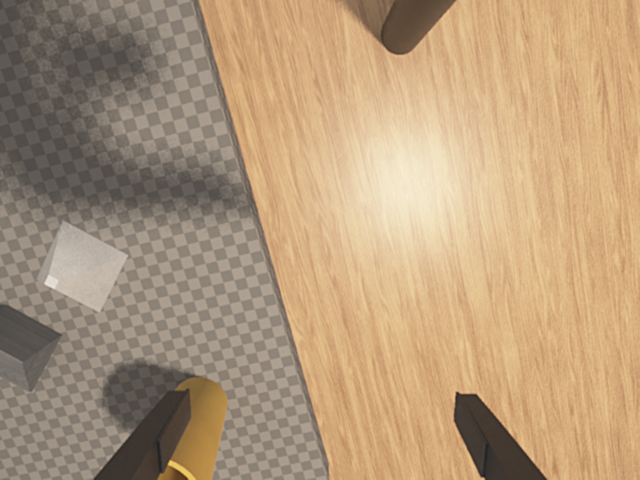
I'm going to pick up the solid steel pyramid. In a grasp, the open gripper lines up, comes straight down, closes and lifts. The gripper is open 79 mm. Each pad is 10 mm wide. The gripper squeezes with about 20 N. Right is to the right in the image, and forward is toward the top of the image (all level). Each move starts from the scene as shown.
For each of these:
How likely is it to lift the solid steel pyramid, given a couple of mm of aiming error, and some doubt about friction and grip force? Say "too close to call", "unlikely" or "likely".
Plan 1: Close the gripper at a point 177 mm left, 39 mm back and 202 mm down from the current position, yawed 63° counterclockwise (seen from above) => unlikely
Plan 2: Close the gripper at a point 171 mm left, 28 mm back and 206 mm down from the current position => unlikely
